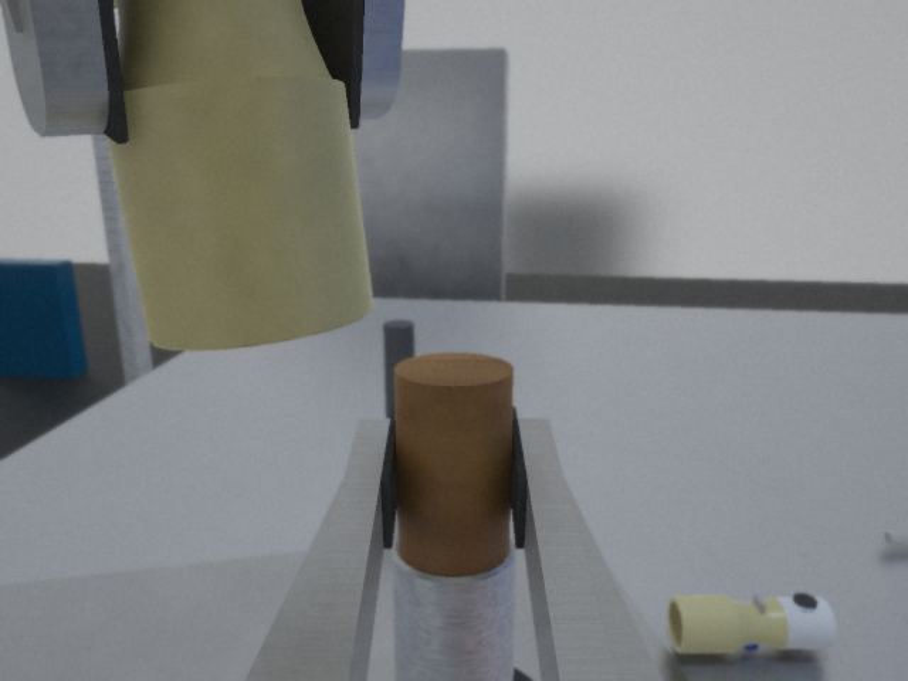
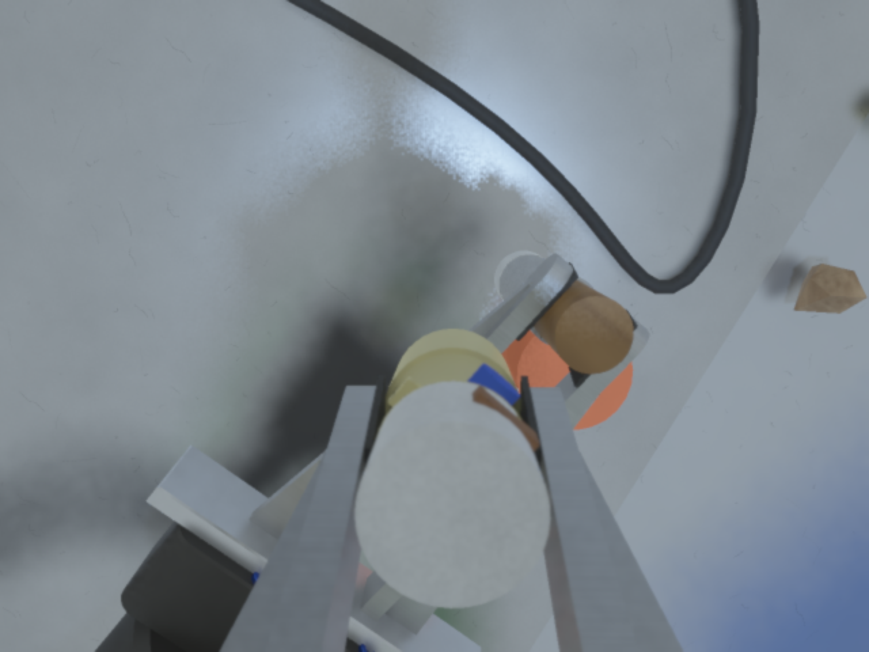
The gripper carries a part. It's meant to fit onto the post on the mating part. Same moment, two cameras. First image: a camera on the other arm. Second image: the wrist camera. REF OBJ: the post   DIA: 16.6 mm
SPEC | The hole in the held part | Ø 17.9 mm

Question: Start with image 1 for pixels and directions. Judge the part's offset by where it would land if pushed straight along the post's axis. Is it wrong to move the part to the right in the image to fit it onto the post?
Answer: No
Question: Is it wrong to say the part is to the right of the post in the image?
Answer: Yes
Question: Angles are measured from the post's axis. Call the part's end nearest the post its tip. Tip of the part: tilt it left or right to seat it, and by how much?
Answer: Left by 6°
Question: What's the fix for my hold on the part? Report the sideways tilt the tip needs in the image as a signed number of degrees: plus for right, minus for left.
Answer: -6°
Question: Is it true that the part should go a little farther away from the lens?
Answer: Yes
